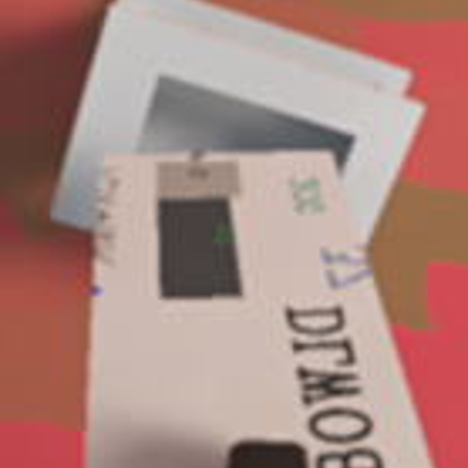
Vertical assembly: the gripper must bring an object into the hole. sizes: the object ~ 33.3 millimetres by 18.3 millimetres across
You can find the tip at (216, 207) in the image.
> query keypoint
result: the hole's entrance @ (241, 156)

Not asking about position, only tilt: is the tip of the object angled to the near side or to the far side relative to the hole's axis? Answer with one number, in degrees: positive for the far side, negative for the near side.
-5
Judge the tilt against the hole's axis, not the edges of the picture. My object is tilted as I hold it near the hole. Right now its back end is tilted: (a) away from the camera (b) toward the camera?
a
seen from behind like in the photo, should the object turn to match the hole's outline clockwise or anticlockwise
clockwise
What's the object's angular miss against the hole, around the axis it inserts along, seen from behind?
17 degrees counterclockwise
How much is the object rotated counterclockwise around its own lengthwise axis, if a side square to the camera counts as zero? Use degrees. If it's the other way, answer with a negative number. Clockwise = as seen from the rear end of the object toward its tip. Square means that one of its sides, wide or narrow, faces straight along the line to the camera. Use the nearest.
-6
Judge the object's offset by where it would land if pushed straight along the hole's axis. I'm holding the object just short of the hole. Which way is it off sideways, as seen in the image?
Left.
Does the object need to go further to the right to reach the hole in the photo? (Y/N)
Y
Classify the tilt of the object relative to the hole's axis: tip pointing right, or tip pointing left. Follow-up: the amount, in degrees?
6° left
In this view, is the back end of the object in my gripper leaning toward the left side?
No
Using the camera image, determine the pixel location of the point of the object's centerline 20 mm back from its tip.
(225, 284)
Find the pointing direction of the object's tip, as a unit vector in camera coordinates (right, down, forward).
[-0.12, -0.56, 0.82]
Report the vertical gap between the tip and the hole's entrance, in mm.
22.0
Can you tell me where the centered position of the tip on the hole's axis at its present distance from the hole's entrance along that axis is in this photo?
(238, 214)
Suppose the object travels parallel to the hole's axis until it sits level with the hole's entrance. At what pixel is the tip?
(221, 149)
